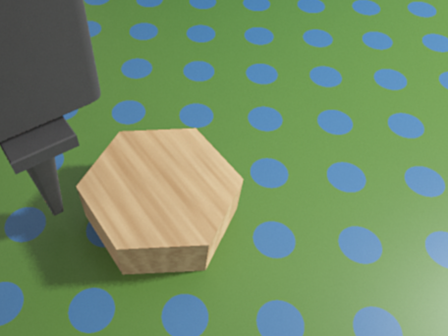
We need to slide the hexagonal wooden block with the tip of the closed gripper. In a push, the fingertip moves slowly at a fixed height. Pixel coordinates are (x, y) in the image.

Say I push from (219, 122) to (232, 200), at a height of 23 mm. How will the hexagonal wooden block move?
It slides, and turns clockwise by about 20° (seen from above).
